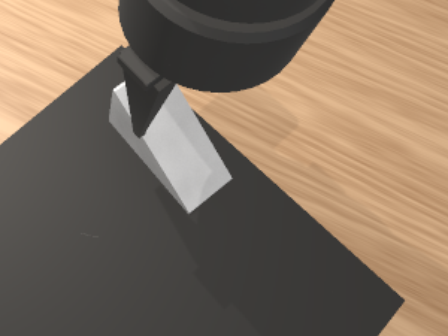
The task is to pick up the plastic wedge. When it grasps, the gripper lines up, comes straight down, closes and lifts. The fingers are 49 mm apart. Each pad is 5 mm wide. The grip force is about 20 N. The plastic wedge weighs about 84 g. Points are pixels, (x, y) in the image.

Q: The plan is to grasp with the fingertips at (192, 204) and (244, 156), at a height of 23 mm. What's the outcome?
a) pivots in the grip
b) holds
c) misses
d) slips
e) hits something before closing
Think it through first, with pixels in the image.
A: Way in: clear.
Between the pads: nothing. They close 16 mm short of it.
Answer: c
